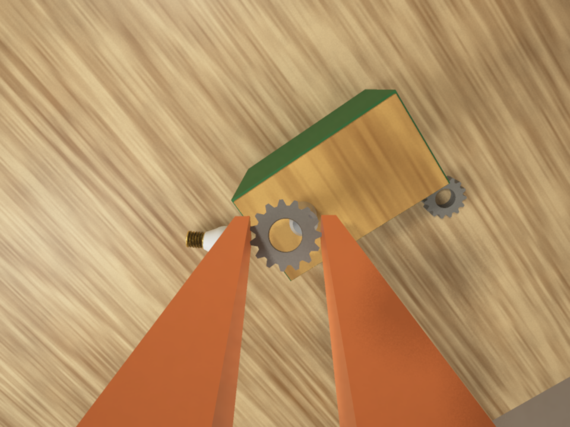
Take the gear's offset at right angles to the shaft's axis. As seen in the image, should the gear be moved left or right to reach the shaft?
Right

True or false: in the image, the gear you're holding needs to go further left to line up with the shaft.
False

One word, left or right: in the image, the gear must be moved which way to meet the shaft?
right

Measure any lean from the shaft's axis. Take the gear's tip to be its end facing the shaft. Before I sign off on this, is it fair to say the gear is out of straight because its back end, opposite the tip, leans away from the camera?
No

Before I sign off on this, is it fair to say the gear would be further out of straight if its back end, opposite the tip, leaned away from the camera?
No
